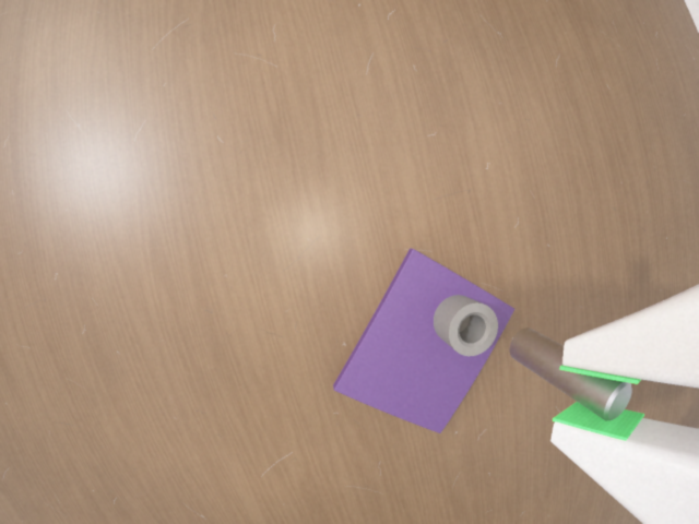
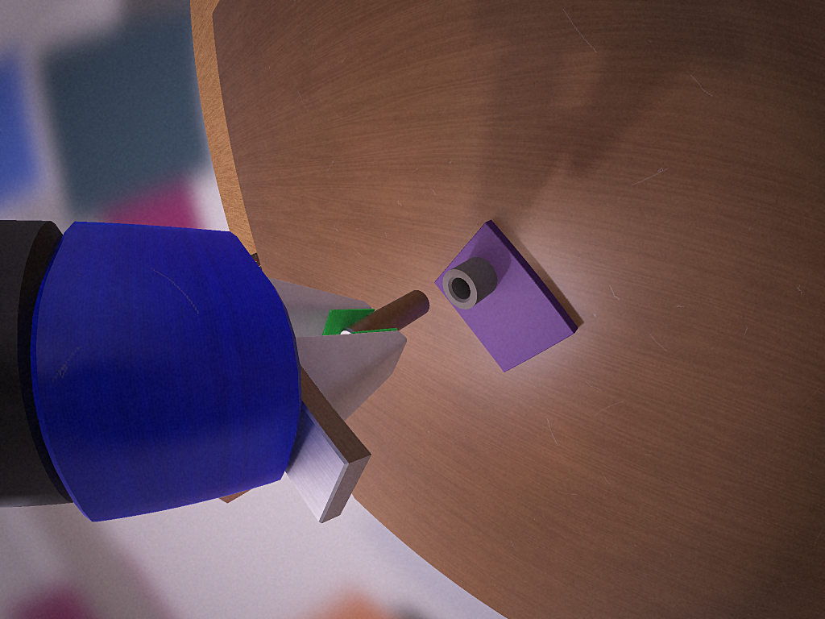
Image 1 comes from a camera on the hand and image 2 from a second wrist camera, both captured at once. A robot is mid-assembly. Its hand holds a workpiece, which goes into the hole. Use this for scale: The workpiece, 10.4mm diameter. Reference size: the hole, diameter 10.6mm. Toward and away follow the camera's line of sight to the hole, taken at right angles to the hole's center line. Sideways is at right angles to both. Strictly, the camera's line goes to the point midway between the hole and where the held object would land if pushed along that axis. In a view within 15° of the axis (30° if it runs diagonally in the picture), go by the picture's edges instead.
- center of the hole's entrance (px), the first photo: (474, 330)
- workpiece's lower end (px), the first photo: (521, 343)
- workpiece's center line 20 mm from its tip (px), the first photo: (567, 370)
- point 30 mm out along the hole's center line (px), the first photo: (517, 357)
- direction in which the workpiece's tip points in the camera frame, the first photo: [-0.24, -0.19, 0.95]
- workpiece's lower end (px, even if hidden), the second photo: (420, 301)
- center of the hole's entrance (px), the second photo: (459, 289)
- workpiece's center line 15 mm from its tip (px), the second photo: (396, 315)
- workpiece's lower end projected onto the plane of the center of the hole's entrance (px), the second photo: (457, 279)
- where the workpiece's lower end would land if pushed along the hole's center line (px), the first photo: (486, 323)

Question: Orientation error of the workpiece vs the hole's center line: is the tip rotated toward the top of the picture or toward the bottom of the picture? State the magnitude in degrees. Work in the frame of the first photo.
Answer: 1.2° up

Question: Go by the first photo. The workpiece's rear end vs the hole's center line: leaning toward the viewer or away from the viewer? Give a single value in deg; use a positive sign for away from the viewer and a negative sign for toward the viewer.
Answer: 10.0

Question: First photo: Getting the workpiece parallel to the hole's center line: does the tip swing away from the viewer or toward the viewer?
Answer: away

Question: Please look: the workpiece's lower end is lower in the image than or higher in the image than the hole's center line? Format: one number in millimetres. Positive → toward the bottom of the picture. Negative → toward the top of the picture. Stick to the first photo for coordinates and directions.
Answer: -4.1

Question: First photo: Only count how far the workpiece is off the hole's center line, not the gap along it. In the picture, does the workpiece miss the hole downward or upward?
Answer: It misses upward in the picture.

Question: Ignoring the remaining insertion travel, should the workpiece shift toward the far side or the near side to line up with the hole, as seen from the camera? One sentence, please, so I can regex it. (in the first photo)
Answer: It should shift toward the near side.

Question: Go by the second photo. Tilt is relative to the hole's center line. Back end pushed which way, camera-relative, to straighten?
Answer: Away from the camera.

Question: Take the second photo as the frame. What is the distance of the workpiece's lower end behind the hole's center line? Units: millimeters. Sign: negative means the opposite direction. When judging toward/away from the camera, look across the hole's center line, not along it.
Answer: -2.4

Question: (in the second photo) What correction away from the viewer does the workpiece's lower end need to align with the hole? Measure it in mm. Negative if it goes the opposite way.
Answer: 2.4
